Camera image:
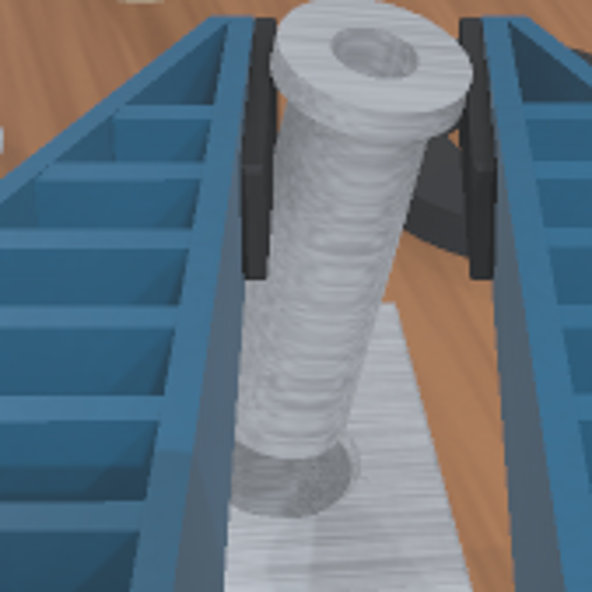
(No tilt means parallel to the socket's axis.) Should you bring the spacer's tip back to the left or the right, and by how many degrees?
The right, 7.8°

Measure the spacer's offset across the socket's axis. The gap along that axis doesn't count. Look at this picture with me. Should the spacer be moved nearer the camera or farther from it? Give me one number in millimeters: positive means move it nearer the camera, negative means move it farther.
-0.9 mm
